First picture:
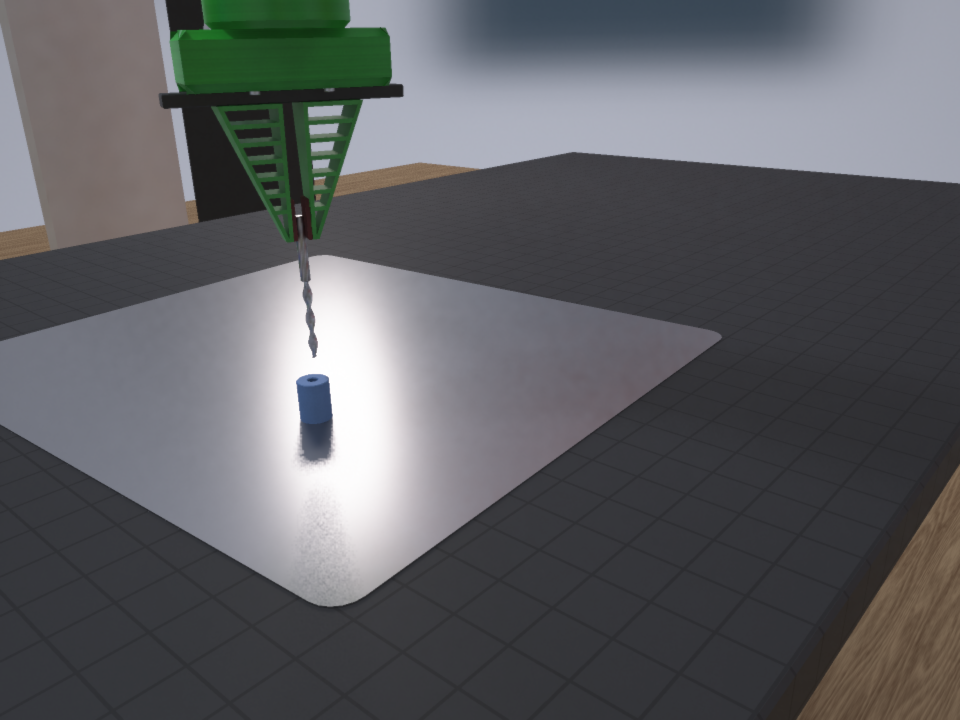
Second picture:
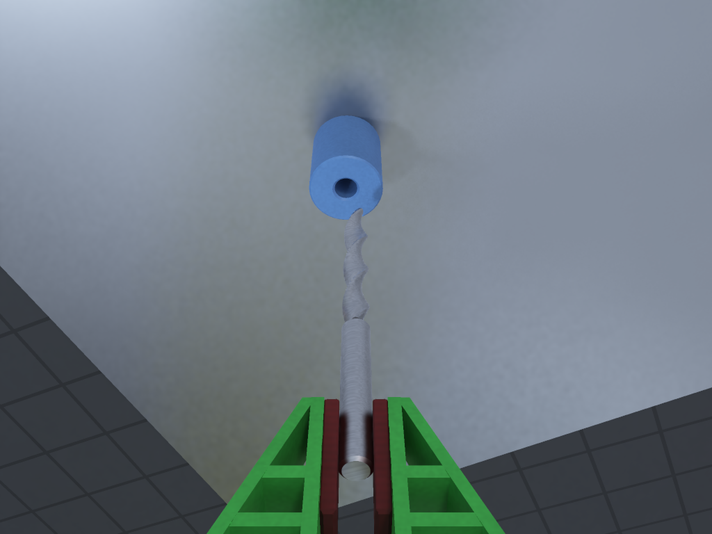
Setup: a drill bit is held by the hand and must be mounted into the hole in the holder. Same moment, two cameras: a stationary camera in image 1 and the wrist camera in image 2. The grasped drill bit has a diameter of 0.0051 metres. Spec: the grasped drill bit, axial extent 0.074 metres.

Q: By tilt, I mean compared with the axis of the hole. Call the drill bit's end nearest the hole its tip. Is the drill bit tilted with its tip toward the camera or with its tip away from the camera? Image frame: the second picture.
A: It's tilted 3° with its tip away from the camera.
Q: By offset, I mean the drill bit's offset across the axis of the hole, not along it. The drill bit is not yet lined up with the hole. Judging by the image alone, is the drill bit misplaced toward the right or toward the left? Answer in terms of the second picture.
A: Toward the right
